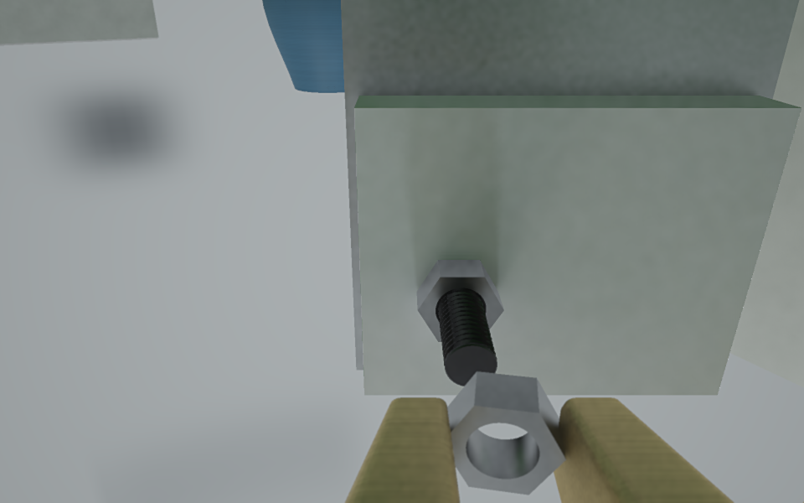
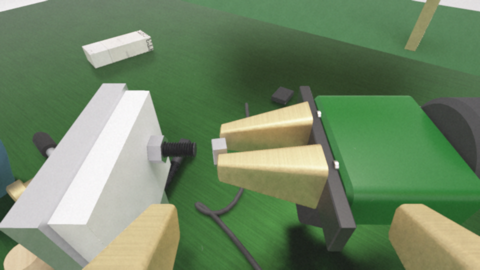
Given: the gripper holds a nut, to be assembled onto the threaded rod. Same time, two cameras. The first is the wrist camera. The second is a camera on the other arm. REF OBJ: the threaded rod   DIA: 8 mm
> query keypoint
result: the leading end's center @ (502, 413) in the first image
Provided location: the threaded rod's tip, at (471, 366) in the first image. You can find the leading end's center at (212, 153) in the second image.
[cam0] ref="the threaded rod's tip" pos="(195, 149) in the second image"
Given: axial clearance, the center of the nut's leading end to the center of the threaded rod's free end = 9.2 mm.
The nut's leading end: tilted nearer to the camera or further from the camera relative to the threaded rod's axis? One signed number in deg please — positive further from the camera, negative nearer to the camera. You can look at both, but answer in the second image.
-7
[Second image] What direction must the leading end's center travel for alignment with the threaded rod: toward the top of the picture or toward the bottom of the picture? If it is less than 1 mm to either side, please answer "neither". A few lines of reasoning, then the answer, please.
Leading end at (212, 153), threaded rod at (195, 149)
Gap along the axis ≈ 9.2 mm
Pushed straight on, it lands at (194, 153)
Its miss has a component of 3.8 px toward the bottom of the picture
Scale that way ≈ 1.98 px/mm
Offset = 3.8 / 1.98 = 1.9 mm
Final answer: Up
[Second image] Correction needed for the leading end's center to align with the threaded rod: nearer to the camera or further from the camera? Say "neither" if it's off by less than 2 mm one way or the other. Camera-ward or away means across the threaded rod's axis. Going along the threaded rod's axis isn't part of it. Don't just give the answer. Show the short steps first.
The second image: leading end at (212, 153), threaded rod at (195, 149)
The first image: leading end at (502, 413), threaded rod at (471, 366)
Let g be the gap along the axis, d the offset away from the second image's camera, and s the offset downward in the second image
s ≈ 1.9 mm
In the second image it looks 8.6 mm out along the axis: 0.98 g + 0.18 d = 8.6
In the first image it looks 6.5 mm out along the axis: 0.6 g - 0.68 d - 0.41 s = 6.5
Solving: g = 9.2 mm, d = -2.5 mm
Final answer: Further
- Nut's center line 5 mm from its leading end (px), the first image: (502, 440)
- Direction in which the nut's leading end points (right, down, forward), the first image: [0.17, -0.41, 0.90]
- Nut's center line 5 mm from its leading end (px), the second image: (222, 152)
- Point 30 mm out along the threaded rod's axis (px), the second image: (254, 149)
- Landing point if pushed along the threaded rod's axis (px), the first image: (492, 370)
